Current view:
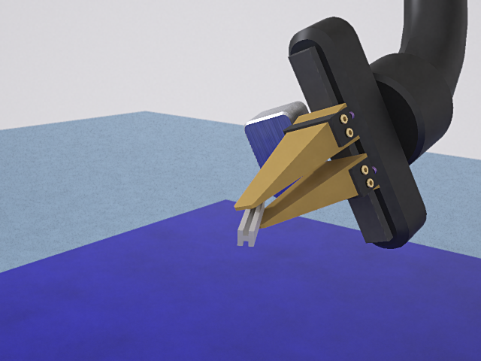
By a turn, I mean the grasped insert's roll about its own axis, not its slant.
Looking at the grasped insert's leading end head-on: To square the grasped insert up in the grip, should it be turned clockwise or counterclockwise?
Counterclockwise
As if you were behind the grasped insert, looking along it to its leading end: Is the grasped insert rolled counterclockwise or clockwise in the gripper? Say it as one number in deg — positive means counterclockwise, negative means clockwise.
26
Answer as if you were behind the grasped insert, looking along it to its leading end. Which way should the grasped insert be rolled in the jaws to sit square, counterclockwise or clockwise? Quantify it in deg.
Clockwise, 26°
